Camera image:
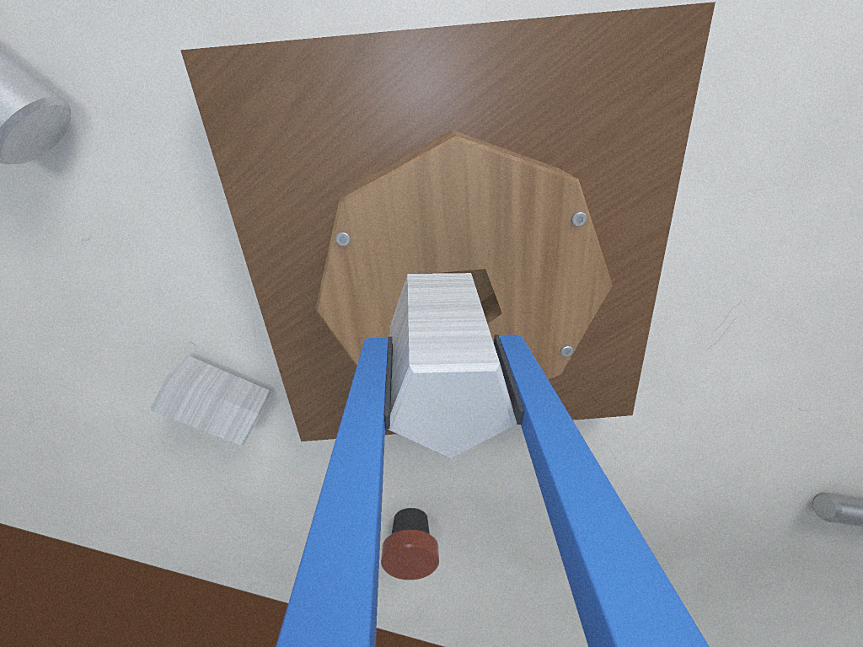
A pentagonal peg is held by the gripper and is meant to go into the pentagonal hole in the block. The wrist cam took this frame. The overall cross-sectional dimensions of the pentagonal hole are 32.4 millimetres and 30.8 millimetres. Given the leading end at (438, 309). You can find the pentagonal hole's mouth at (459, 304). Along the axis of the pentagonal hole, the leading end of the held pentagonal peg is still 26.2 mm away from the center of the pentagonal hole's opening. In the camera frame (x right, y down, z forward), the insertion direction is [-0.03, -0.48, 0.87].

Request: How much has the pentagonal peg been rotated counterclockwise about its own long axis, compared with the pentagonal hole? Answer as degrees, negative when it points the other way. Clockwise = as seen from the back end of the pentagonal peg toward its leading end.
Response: -5
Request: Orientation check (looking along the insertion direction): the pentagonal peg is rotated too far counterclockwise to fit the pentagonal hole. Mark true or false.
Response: False
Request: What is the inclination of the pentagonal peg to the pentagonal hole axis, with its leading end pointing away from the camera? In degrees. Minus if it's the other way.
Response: -3
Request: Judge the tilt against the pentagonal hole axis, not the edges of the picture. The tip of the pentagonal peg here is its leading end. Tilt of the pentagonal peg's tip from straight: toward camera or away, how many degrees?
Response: Toward, 3°
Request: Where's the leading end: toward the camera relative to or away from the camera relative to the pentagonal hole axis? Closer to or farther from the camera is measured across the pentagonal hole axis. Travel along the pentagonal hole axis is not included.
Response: Toward
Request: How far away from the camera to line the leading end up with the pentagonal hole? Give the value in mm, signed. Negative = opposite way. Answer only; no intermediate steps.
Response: 12.8
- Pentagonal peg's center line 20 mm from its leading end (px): (443, 346)
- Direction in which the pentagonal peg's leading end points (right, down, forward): [-0.06, -0.53, 0.85]
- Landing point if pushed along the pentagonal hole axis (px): (435, 276)
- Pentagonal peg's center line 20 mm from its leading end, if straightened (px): (441, 343)
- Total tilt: 3 degrees
